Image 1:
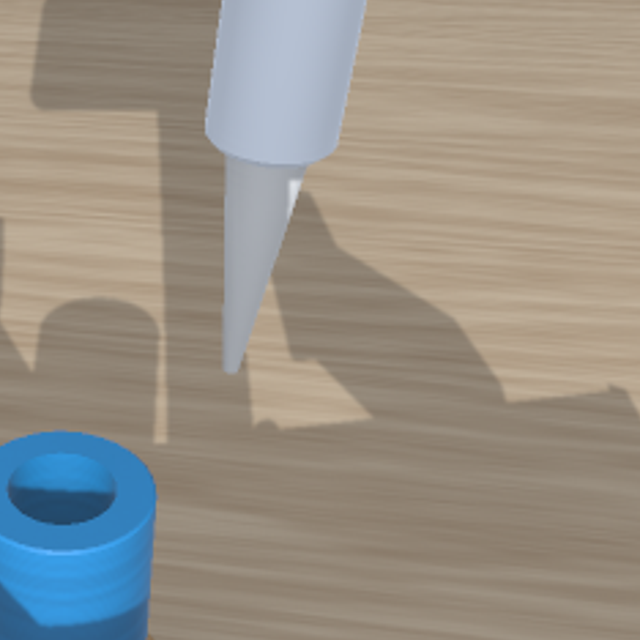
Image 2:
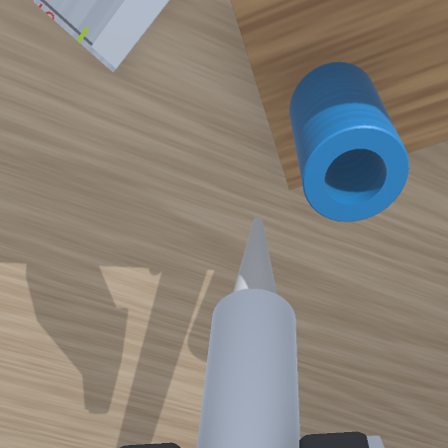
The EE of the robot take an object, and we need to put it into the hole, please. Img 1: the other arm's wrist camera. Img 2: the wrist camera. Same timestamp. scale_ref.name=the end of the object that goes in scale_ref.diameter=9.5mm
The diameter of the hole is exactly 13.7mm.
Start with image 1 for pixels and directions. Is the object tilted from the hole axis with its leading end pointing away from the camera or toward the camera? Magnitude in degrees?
toward, 1°
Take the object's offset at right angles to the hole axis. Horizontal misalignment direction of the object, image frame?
right
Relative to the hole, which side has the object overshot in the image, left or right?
Right
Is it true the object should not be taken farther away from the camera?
Yes
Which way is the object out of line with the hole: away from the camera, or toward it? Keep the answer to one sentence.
It is out of line away from the camera.
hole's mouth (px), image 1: (62,487)
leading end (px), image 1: (230,369)
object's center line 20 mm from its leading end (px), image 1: (255,225)
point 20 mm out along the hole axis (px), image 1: (63,356)
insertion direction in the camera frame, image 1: [0.02, 0.77, 0.63]
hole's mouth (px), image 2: (355,177)
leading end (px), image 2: (257,221)
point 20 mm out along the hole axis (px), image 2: (371,227)
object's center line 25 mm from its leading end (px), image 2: (254,297)
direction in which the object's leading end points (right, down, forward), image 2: [0.07, -0.71, 0.70]
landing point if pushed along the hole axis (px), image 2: (255,192)
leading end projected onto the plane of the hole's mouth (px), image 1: (222,445)
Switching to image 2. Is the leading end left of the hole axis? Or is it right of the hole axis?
left
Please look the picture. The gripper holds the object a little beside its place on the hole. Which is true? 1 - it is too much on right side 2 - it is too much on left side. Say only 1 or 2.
2
